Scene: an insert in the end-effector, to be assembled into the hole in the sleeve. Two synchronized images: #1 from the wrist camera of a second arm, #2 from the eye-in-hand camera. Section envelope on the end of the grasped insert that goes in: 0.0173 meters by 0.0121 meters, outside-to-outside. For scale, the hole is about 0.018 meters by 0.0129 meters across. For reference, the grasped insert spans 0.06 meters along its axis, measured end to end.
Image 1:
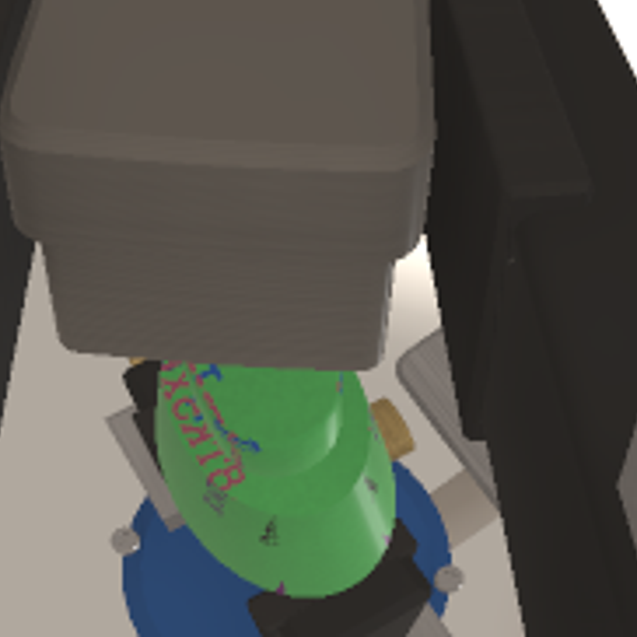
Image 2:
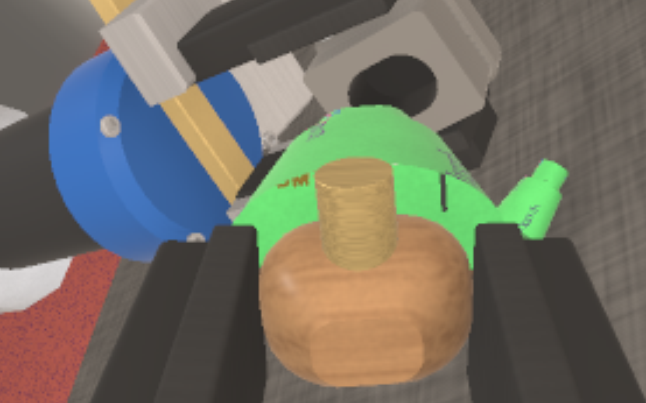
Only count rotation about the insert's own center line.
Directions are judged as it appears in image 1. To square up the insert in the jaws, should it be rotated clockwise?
no
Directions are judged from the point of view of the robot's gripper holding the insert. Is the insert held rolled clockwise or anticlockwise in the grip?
anticlockwise
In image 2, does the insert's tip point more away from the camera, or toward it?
away
